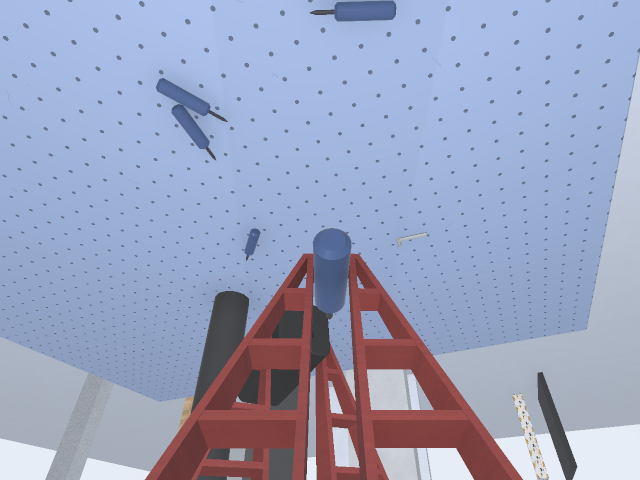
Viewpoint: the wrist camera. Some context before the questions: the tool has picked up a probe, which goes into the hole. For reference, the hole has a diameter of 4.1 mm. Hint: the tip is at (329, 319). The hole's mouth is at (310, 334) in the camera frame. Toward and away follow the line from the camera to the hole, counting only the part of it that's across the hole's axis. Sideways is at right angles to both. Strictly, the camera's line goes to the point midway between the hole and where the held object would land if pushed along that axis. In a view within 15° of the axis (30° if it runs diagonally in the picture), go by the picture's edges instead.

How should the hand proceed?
Tilt the probe's tail end 14.6° to the right and 23.8° away from the viewer, pivoting on its tip. Shift the probe 2.2 mm to the left and 1.6 mm toward the viewer. Then push it straight in.
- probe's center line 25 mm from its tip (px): (330, 293)
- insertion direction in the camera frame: [-0.45, 0.64, 0.62]
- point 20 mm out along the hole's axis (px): (329, 310)
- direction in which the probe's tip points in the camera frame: [-0.02, 0.57, 0.82]
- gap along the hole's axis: 14.1 mm
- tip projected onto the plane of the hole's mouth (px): (315, 335)
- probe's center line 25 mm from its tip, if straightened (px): (357, 286)
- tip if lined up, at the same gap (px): (323, 318)
